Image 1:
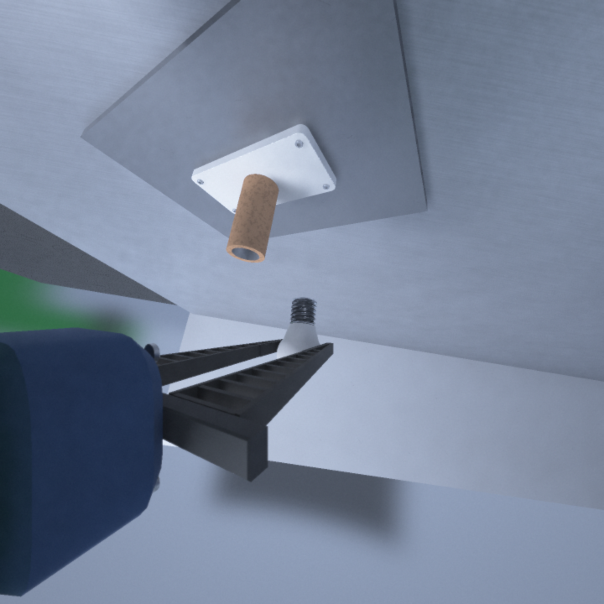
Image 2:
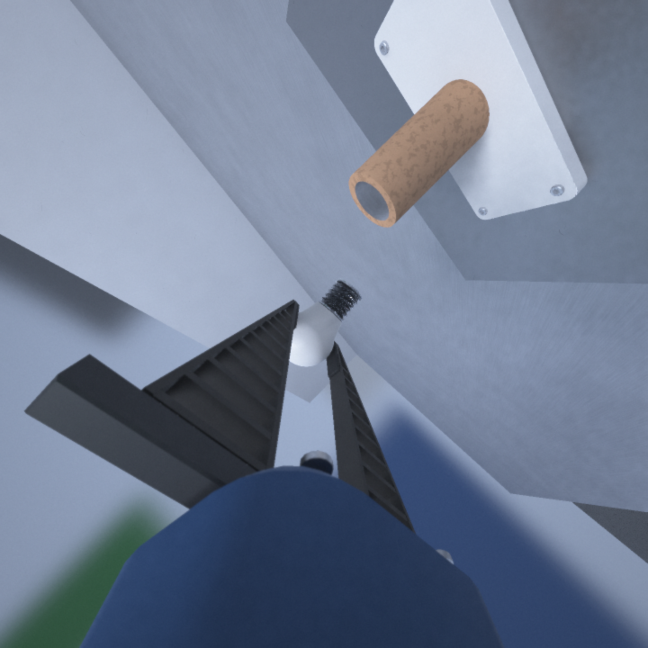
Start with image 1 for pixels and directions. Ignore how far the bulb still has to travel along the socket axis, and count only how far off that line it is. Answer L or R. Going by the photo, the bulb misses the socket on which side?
R
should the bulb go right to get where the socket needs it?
no
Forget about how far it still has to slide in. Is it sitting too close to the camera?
No
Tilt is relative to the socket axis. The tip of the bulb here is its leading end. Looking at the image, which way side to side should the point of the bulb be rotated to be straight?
Right
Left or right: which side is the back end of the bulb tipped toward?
Right
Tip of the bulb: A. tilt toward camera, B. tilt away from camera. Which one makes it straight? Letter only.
A
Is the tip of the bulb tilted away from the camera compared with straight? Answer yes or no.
yes
